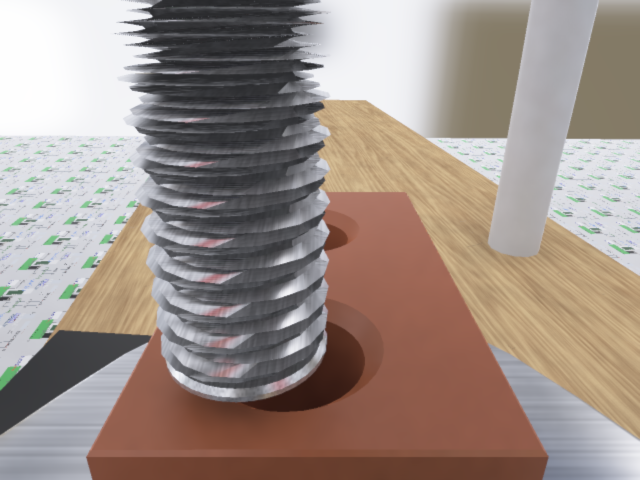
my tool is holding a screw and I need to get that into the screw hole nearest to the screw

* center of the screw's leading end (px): (247, 349)
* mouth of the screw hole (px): (289, 342)
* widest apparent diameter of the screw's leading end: 149 px
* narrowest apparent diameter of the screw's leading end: 90 px
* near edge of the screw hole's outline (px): (295, 395)
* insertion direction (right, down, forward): [0.00, 0.91, 0.41]
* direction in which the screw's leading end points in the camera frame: [0.00, 0.91, 0.41]
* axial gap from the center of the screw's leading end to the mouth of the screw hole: 3 mm
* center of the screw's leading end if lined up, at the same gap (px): (289, 322)
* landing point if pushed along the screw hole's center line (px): (249, 371)

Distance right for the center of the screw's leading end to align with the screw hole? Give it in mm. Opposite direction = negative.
+4

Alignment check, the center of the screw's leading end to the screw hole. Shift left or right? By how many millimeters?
right, 4 mm

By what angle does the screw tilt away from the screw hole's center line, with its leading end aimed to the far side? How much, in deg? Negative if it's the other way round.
0

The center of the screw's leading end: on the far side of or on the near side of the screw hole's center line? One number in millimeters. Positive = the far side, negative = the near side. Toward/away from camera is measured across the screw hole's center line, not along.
-4

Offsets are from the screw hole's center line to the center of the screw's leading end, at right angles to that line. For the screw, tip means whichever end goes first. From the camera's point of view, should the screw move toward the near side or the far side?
Toward the far side.
